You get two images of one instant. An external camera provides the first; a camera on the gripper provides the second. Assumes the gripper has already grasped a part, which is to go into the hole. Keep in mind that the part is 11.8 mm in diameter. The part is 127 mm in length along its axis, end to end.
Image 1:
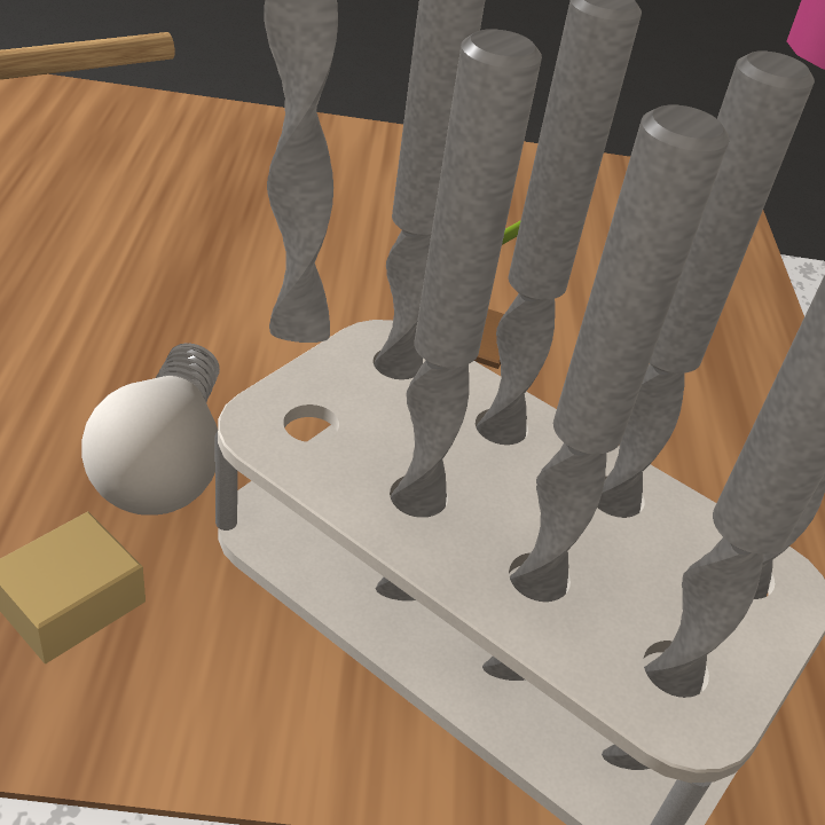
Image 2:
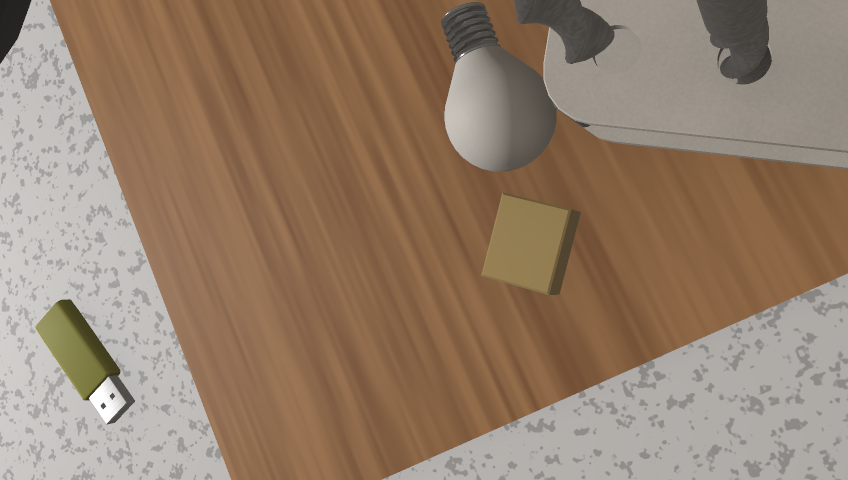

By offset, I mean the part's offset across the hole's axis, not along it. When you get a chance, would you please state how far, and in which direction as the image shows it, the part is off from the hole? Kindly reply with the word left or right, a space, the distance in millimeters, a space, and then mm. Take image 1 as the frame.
left 3.6 mm

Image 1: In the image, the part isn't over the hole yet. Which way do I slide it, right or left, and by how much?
Right, 3.6 mm

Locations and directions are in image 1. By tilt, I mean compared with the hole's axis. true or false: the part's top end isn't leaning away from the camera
false

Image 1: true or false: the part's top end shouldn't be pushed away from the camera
true

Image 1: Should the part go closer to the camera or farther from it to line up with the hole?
Farther

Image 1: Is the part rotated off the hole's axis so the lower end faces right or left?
right

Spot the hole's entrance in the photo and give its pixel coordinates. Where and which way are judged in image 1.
(311, 423)

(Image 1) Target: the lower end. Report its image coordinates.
(299, 334)

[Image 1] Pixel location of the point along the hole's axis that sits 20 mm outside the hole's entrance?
(316, 351)

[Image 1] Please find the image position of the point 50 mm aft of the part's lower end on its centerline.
(300, 82)

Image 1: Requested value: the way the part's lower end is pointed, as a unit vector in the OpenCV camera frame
[-0.07, 0.79, 0.61]

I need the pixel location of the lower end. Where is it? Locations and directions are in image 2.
(590, 45)

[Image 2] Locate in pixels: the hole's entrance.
(616, 49)

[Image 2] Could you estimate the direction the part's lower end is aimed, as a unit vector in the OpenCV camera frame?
[0.45, 0.08, 0.89]

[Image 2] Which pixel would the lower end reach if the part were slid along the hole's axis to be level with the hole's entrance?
(613, 72)

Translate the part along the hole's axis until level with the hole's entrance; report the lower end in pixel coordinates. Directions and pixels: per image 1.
(293, 436)
